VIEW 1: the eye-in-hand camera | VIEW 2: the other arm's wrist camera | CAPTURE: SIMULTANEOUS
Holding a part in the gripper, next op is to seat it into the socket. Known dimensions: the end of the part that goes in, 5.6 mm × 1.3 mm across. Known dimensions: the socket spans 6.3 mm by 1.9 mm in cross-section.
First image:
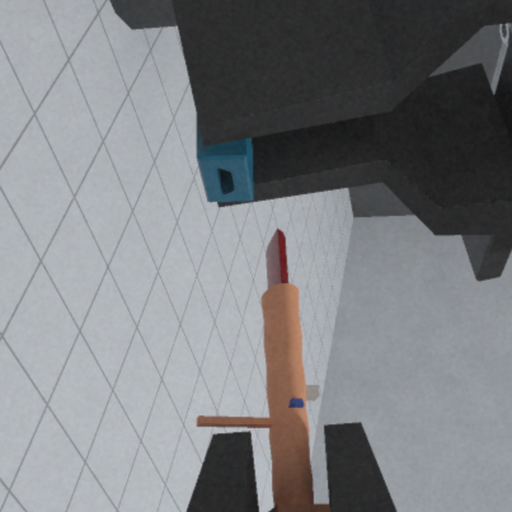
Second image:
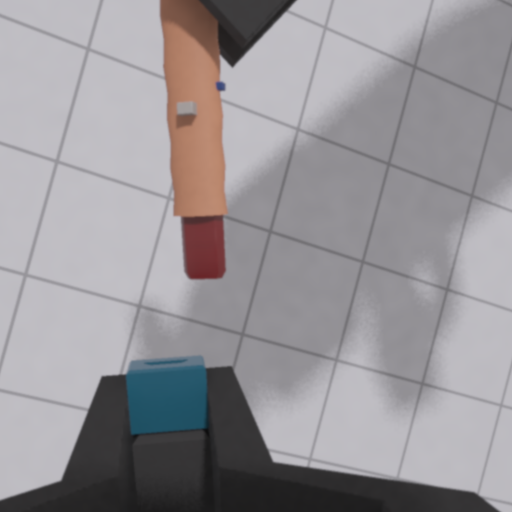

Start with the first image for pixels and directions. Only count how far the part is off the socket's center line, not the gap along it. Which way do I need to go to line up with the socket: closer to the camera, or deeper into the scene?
Deeper into the scene.

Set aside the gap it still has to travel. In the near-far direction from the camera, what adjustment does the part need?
Move it farther from the camera.

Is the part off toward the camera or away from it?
toward

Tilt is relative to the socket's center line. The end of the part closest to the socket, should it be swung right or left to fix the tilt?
It should be swung right.

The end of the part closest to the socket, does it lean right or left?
It leans left.

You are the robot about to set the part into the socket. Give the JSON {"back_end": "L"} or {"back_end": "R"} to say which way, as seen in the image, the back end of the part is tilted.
{"back_end": "R"}

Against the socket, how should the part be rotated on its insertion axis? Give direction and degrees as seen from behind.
Anticlockwise 19°

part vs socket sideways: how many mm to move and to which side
6 mm, left

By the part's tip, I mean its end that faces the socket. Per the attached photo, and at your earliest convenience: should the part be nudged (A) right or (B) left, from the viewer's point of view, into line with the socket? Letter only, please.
B
